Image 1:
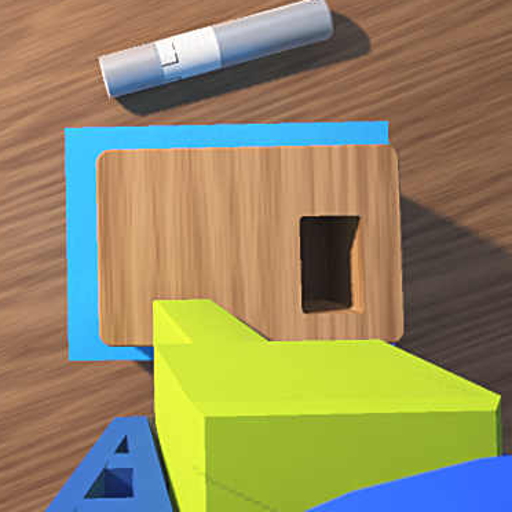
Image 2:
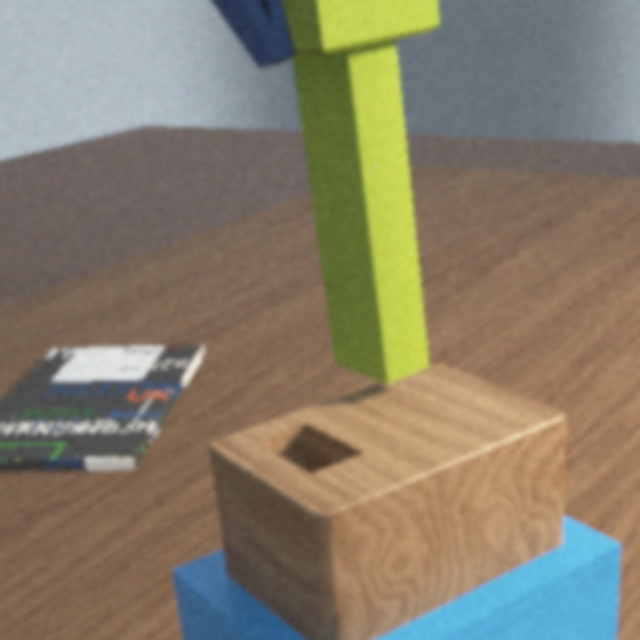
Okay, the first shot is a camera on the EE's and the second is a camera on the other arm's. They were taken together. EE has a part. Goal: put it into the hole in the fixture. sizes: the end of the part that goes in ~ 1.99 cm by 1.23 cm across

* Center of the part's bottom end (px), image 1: (183, 348)
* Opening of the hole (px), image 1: (331, 264)
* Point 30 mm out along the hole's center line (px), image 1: (377, 274)
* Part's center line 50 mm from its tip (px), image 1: (234, 411)
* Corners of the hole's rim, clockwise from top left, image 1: (299, 216), (361, 215), (364, 313), (301, 314)
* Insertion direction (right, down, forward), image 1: [0.04, 0.04, 1.00]
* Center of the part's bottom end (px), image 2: (380, 364)
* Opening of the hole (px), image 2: (308, 446)
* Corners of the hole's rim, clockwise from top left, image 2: (254, 440), (306, 422), (364, 453), (310, 474)
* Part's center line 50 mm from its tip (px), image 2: (353, 142)
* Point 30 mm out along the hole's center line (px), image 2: (295, 304)
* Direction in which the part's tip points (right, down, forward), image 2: [0.13, 0.90, 0.41]
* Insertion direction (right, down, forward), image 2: [0.07, 0.91, 0.41]
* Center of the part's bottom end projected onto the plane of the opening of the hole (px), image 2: (381, 382)
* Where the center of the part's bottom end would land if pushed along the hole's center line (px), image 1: (181, 345)
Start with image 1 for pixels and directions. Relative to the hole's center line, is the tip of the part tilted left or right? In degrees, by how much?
Left, 3 degrees
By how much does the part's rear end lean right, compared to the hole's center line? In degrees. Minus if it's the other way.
3
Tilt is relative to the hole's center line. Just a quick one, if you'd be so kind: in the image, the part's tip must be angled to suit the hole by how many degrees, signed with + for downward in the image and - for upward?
+2°
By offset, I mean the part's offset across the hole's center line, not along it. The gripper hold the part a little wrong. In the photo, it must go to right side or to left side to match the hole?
Right side
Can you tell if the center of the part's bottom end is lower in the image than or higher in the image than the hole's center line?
Lower
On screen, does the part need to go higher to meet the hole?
Yes
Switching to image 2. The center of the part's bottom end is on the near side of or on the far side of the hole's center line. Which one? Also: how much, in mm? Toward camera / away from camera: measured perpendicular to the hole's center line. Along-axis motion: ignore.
Far side, 31.6 mm
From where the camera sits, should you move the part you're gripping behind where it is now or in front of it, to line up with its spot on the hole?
In front
